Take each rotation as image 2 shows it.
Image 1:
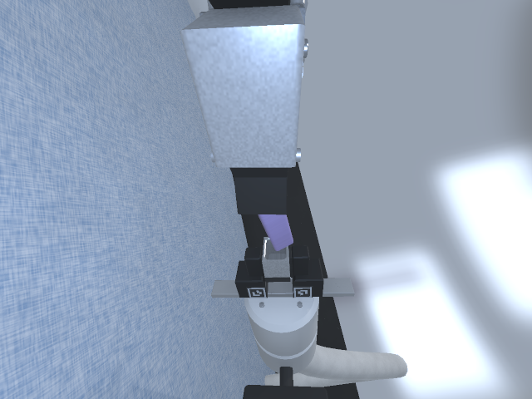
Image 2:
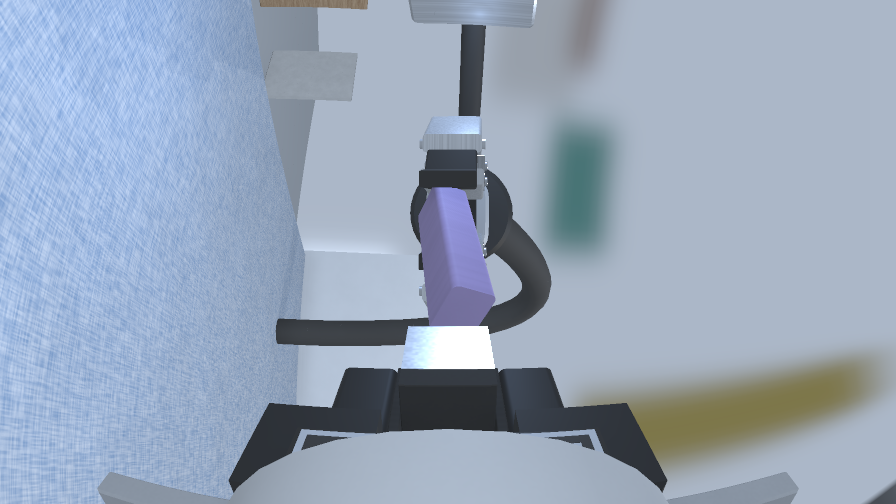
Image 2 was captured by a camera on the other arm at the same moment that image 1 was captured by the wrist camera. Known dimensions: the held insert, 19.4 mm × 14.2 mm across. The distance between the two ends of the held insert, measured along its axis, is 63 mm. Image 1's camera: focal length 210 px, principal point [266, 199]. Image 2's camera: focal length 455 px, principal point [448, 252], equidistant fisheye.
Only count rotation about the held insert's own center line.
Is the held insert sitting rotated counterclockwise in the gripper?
no
